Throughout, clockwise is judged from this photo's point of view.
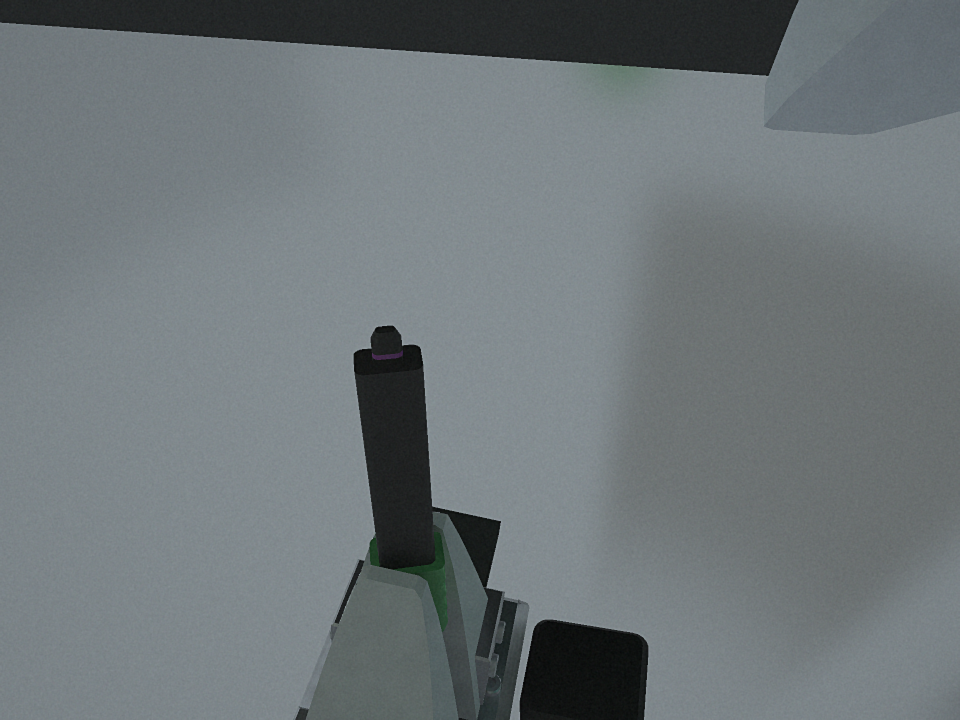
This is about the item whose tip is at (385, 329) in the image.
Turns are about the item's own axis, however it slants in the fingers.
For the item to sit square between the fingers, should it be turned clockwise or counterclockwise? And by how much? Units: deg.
Clockwise, 20.3°
